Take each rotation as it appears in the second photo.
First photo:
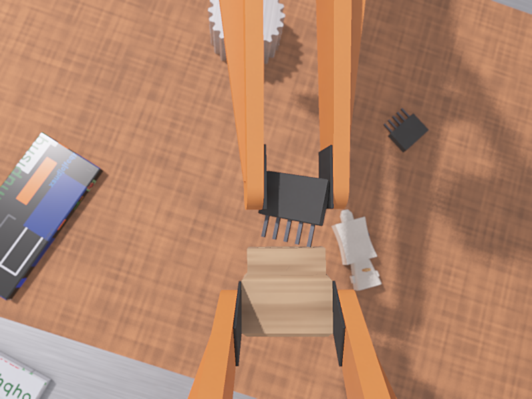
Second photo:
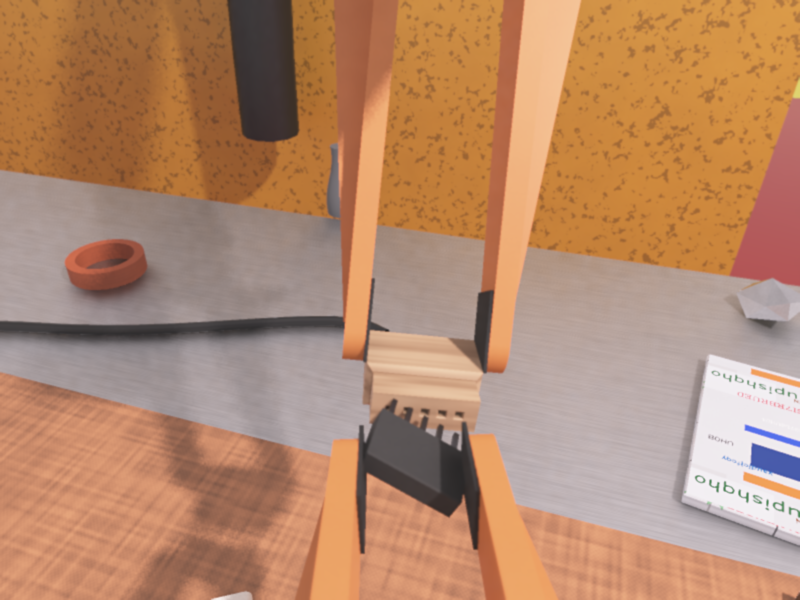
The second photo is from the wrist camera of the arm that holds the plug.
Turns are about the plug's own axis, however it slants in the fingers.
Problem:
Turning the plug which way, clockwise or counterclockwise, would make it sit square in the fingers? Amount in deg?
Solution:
counterclockwise, 29 degrees
